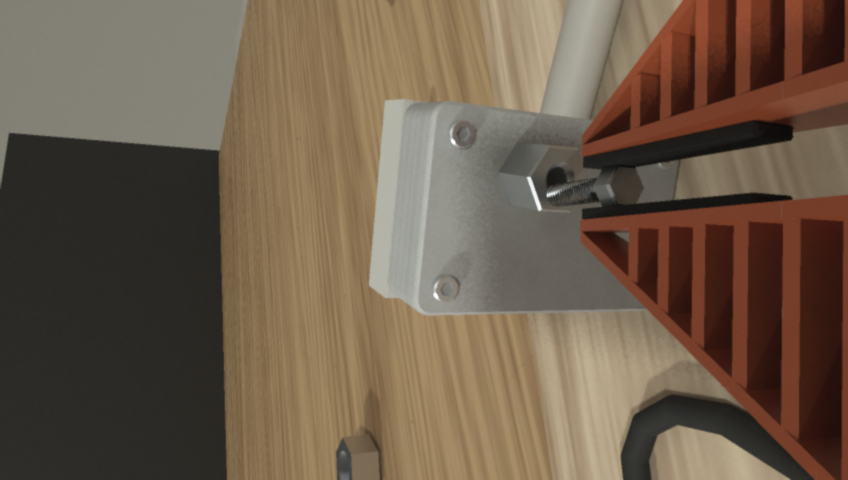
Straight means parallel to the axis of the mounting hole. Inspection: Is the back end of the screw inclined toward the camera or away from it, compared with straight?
The back end is inclined 2° toward the camera.
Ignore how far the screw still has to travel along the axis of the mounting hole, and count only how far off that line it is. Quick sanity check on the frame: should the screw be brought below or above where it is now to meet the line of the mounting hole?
Above
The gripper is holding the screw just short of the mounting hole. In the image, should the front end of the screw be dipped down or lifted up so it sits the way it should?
up
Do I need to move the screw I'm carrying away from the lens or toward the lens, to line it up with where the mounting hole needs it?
I need to move it away from the lens.
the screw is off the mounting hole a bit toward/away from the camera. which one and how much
toward, 0.8 mm
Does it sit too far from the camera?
No.
